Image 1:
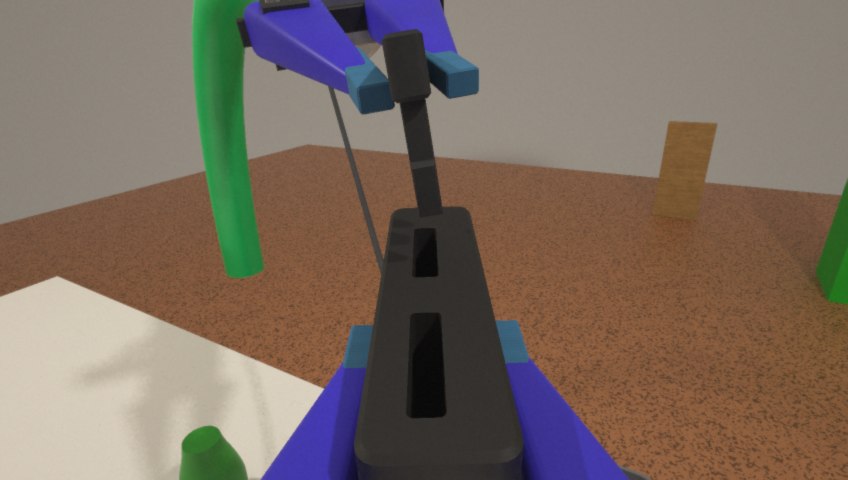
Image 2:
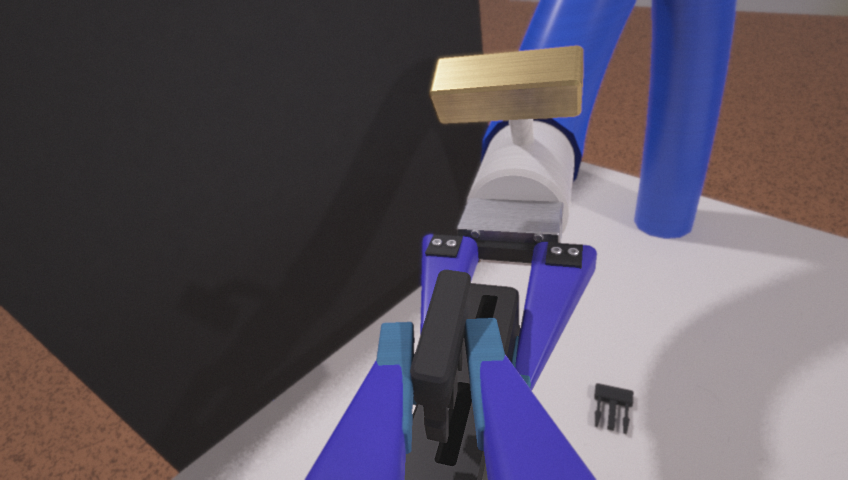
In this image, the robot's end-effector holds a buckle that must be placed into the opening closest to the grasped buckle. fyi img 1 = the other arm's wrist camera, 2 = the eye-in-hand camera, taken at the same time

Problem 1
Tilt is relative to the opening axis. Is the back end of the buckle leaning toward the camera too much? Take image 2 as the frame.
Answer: Yes
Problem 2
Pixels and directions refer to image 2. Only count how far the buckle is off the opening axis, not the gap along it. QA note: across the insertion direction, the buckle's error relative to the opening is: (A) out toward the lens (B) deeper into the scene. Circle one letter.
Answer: A
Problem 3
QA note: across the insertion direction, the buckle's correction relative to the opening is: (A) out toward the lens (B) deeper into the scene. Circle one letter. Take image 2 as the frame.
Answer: B
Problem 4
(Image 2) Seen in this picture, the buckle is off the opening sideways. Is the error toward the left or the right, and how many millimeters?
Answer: Toward the left, 2.2 mm
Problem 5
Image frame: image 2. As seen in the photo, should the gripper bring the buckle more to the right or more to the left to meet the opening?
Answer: It should bring it more to the right.
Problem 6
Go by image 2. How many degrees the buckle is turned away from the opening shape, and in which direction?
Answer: 2° counterclockwise
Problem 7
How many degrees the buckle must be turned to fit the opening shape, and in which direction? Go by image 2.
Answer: 2° clockwise
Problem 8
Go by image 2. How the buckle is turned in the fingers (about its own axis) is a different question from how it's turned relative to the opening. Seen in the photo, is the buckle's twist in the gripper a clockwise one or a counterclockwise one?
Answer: It's a clockwise twist.
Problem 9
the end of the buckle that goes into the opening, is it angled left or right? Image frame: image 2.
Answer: left
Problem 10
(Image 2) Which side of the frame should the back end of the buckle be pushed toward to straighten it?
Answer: Left
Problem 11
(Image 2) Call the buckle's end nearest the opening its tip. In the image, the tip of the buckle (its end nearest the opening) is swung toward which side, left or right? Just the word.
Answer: left
